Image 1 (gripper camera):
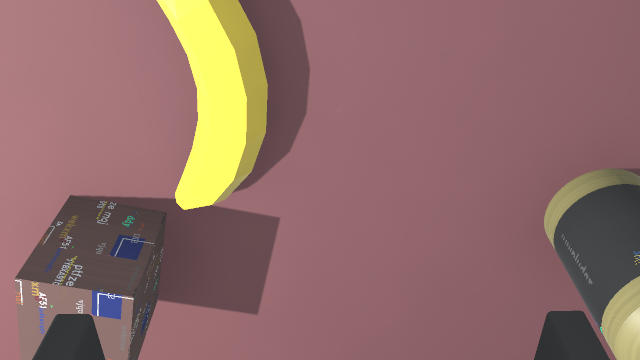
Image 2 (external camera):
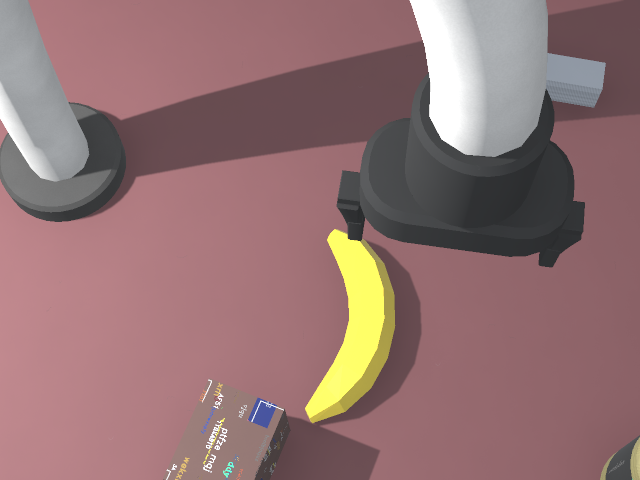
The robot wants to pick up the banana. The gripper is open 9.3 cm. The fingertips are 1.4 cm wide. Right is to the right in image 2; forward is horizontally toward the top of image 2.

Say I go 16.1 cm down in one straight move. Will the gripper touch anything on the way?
Yes.
